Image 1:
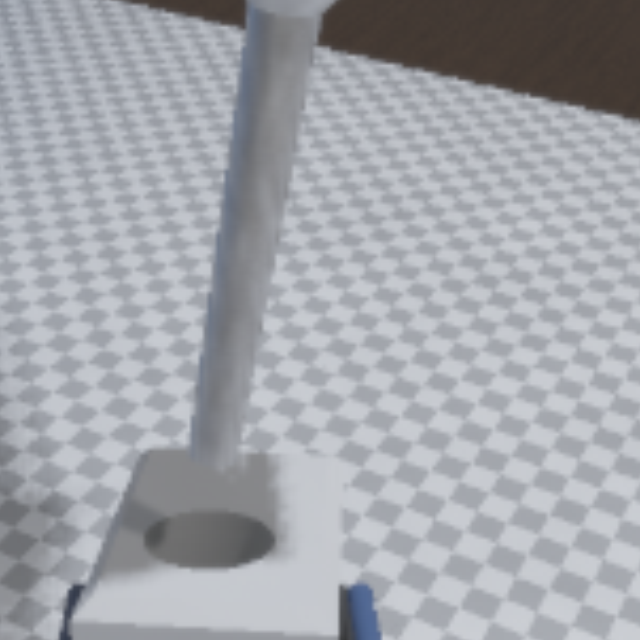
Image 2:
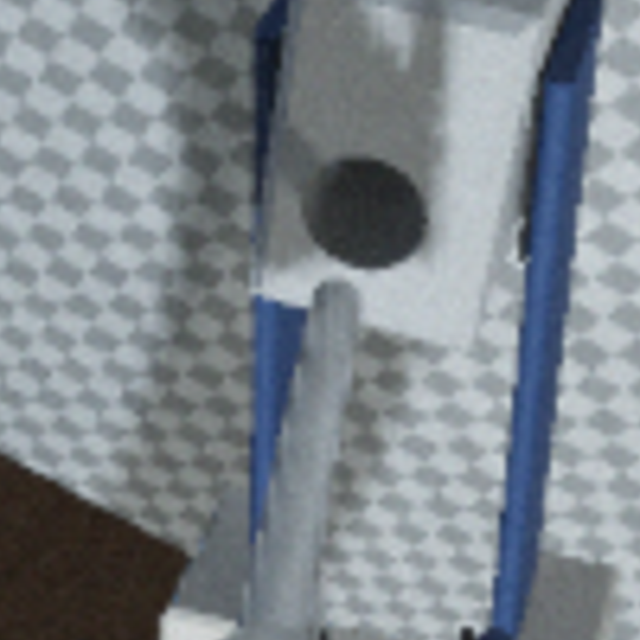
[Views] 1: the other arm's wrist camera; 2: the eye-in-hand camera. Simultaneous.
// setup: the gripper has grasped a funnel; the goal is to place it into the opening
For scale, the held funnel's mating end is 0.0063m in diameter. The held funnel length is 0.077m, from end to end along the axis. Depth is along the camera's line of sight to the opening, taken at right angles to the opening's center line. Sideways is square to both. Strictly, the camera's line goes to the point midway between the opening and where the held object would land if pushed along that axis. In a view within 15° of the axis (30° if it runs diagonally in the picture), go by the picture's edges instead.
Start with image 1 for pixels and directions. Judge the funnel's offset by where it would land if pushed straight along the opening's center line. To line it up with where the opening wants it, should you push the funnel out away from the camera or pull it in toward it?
Push out

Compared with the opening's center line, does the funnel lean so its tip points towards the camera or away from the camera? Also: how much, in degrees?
9 degrees away

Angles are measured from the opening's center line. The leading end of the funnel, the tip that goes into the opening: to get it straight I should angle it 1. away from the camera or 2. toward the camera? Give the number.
2
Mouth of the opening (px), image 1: [209, 538]
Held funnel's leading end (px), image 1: [212, 453]
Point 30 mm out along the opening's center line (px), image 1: [210, 255]
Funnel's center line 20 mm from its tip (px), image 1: [242, 268]
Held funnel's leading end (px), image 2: [337, 297]
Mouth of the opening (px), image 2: [363, 213]
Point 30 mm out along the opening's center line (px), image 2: [282, 367]
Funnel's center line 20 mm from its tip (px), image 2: [310, 438]
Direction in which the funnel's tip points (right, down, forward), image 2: [0.16, -0.61, 0.78]
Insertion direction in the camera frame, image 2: [0.29, -0.46, 0.84]
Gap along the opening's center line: 11 mm
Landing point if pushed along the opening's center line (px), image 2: [364, 244]
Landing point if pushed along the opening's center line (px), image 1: [212, 555]
